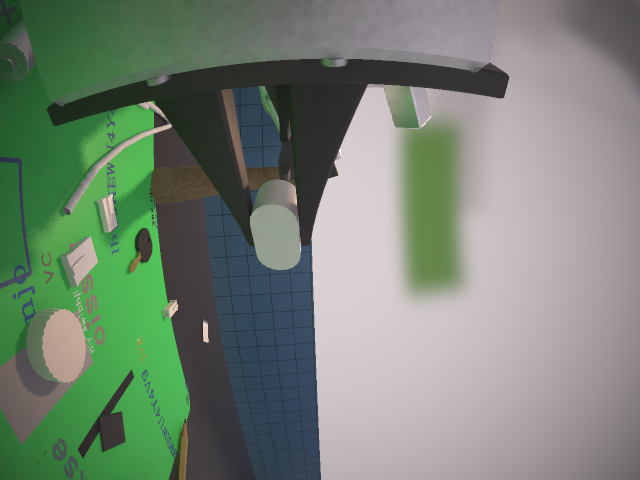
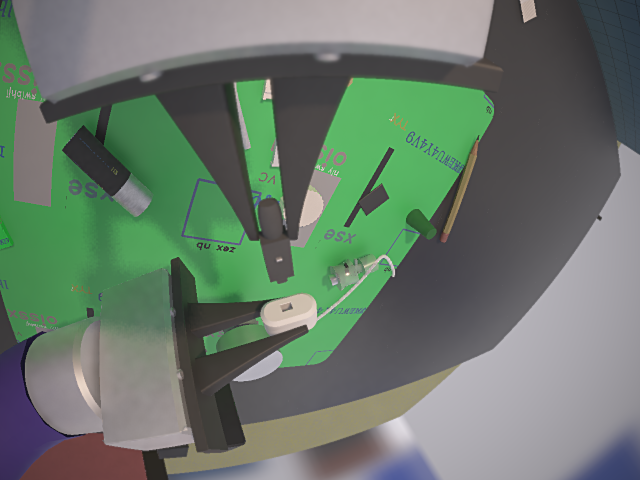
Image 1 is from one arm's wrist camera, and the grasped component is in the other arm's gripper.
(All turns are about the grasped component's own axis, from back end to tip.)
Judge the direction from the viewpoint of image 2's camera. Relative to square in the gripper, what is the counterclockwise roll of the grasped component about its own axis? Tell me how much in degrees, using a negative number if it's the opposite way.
18
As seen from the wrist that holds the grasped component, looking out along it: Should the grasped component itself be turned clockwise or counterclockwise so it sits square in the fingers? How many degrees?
clockwise, 18°
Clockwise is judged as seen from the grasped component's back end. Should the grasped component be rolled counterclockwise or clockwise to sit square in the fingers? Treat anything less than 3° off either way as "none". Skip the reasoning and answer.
clockwise
